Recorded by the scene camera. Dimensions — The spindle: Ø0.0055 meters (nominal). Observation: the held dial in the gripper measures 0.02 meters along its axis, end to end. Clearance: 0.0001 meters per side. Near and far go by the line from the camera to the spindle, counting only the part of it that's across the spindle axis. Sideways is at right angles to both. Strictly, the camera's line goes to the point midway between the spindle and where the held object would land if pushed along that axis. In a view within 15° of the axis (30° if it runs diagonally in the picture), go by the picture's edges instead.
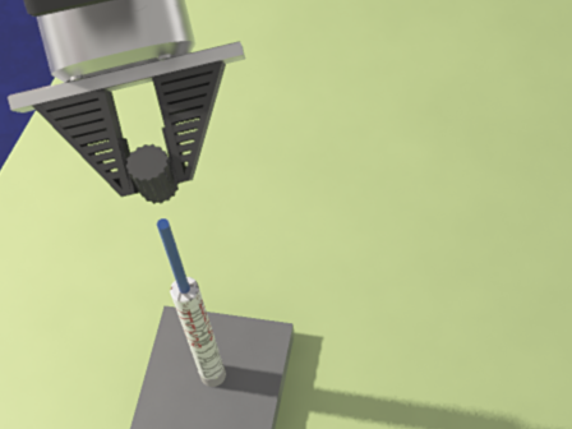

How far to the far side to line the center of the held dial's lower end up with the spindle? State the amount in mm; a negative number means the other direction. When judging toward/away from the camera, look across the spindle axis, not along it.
-0.7

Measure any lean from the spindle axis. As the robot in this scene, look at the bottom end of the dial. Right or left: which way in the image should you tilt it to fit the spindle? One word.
left

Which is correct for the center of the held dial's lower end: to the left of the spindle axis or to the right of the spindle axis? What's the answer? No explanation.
Right

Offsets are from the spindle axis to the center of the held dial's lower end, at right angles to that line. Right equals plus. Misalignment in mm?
3.4 mm
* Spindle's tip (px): [162, 223]
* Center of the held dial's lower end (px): [159, 186]
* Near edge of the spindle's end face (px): [164, 228]
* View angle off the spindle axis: 32 deg
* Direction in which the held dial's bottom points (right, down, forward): [0.08, 0.46, 0.89]
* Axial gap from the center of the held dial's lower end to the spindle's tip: 26.7 mm
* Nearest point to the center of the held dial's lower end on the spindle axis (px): [151, 190]
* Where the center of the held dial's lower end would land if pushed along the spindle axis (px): [170, 219]
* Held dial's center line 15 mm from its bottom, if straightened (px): [152, 165]
